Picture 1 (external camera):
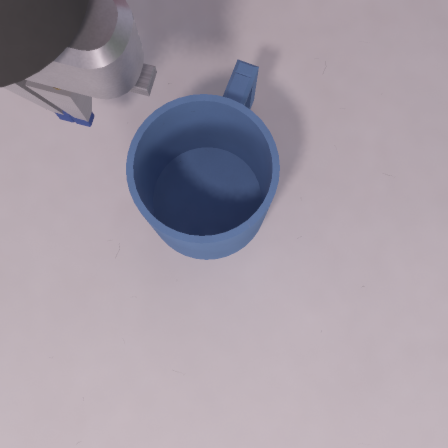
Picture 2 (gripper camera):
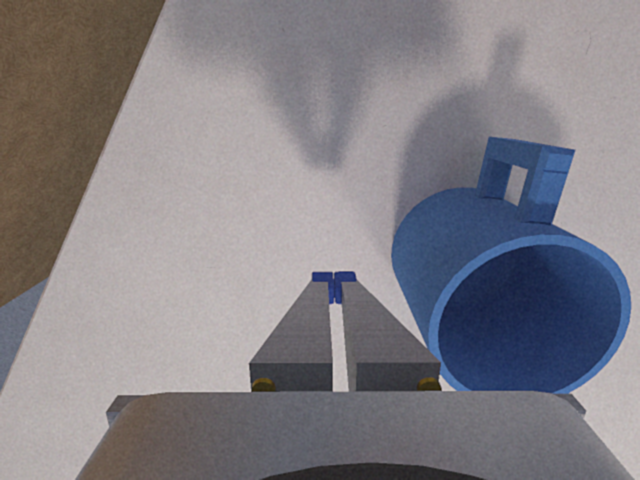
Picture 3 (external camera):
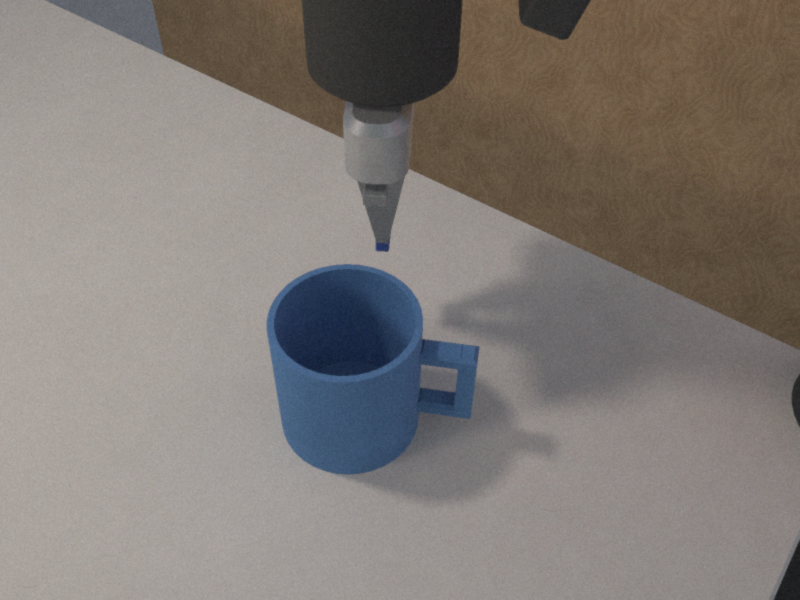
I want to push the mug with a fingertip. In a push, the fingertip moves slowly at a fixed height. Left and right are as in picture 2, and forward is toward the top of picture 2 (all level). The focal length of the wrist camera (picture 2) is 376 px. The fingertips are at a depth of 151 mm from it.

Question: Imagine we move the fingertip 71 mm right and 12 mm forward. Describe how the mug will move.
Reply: It slides, and turns clockwise by about 30° (seen from above).

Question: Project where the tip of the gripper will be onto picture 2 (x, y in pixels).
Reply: (514, 250)

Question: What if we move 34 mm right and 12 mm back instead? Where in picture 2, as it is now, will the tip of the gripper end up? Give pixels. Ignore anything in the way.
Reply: (414, 306)

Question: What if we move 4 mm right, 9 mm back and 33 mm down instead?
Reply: (339, 266)

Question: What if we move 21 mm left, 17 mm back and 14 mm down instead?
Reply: (285, 299)
